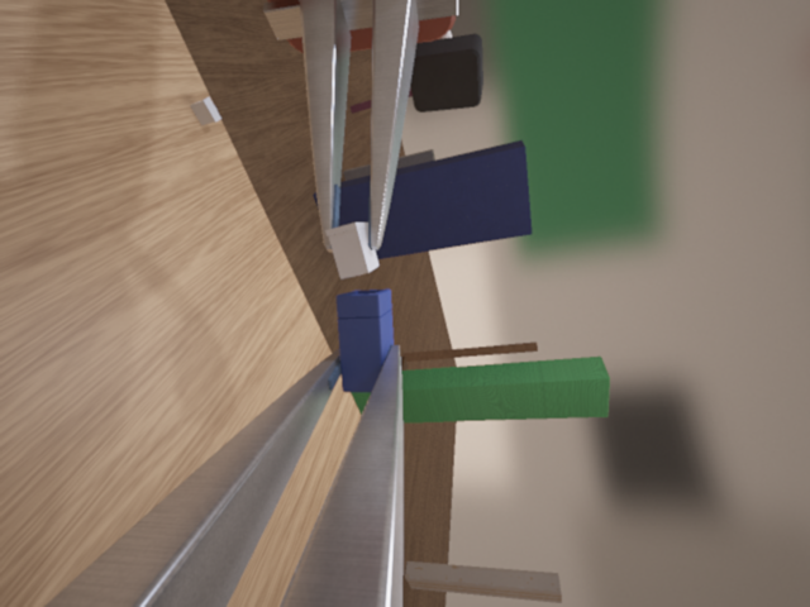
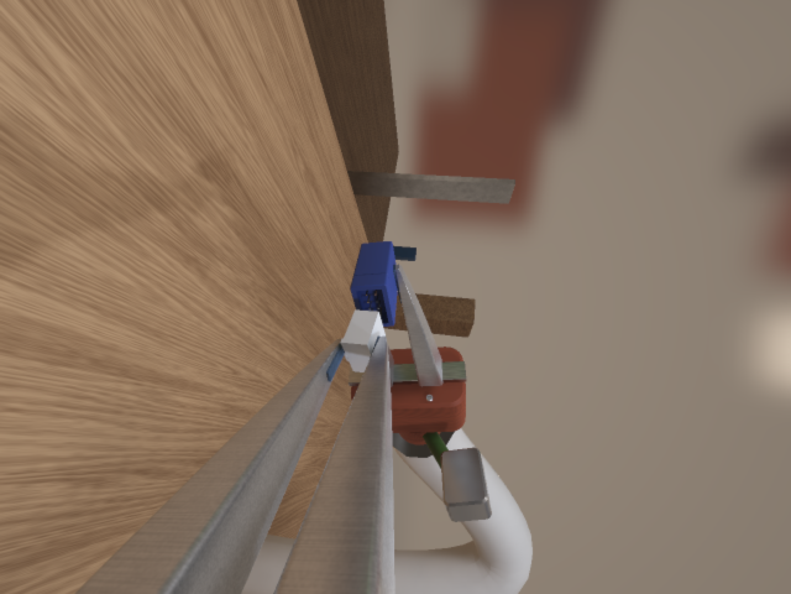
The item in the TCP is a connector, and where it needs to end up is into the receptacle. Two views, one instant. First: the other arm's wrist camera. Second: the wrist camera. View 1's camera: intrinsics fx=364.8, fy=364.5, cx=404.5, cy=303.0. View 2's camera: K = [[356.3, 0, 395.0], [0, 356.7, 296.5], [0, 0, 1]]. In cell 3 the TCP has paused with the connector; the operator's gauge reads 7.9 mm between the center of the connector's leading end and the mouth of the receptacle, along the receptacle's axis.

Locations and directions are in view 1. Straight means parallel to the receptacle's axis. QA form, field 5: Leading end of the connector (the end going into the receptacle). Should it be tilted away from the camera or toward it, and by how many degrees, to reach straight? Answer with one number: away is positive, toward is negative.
-3.7°
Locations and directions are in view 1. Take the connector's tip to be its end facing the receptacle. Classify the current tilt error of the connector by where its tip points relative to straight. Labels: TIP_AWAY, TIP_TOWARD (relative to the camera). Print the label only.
TIP_AWAY
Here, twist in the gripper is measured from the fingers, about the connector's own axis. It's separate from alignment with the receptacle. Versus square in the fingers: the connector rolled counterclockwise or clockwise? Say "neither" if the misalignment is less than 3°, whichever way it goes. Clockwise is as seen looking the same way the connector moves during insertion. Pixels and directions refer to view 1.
neither
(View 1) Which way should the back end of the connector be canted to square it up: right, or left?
It should be canted right.
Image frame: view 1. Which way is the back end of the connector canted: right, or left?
It's canted left.
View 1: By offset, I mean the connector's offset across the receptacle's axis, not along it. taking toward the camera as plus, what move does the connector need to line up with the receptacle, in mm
-3 mm
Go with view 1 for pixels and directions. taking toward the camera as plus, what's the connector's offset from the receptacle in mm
+3 mm
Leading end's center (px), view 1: [361, 272]
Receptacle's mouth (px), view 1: [365, 291]
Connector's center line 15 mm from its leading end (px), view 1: [350, 234]
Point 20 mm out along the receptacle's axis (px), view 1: [362, 241]
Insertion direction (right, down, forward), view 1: [0.05, 0.99, 0.10]
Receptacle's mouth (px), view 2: [373, 307]
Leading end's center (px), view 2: [371, 325]
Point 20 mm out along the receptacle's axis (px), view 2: [367, 339]
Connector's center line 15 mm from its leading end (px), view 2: [362, 352]
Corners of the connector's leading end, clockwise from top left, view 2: [355, 309], [378, 311], [387, 339], [365, 337]
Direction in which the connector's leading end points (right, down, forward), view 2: [0.22, -0.72, 0.65]
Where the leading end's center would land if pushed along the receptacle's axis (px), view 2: [373, 313]
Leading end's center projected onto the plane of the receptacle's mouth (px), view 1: [362, 292]
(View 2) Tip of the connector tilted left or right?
Right
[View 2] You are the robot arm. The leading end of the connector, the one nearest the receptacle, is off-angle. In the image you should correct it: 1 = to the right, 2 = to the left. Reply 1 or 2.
2
